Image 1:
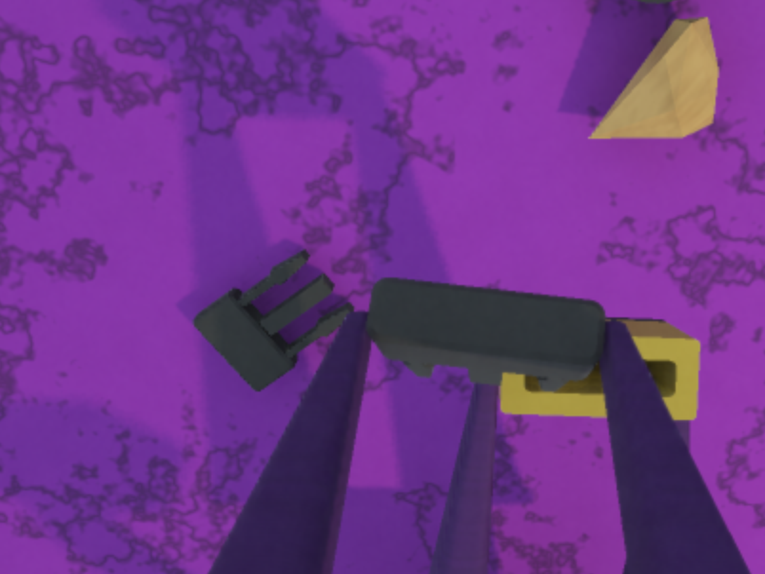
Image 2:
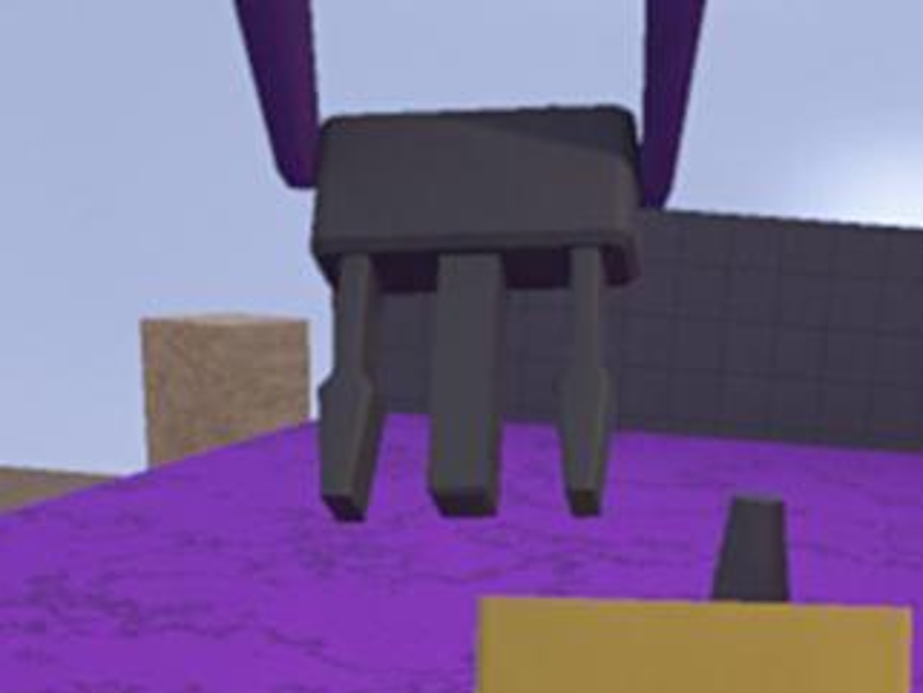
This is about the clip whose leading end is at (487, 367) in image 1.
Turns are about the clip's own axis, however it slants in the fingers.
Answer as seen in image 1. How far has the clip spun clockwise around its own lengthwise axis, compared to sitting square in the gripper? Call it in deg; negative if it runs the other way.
5

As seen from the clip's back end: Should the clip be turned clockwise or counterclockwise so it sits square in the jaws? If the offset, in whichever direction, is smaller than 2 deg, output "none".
Counterclockwise

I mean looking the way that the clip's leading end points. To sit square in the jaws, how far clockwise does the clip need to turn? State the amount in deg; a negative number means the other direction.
-5

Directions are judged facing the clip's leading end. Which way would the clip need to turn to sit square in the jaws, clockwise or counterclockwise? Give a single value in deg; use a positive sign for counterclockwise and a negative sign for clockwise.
-5
